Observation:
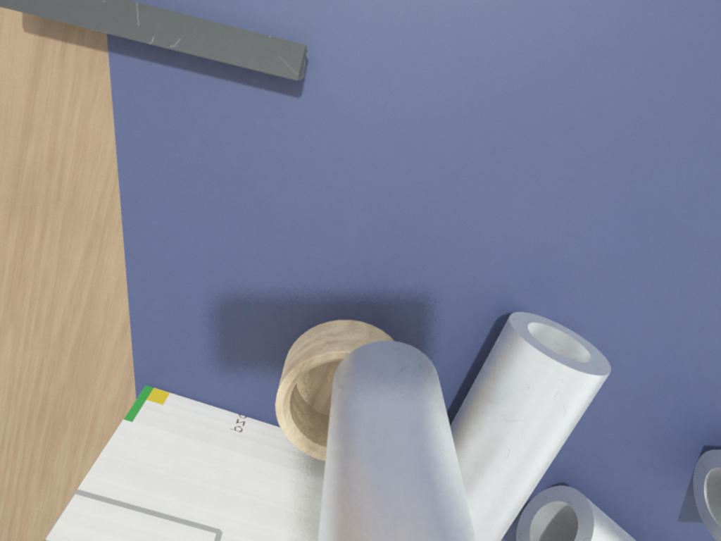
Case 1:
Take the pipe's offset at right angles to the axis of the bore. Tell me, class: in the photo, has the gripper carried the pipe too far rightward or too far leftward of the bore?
It has carried it too far rightward.
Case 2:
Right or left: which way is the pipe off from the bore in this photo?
It's off to the right.
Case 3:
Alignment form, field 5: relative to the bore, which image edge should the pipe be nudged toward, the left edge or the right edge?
Left edge
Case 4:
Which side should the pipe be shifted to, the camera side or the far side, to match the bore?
The far side, 10.2 mm.
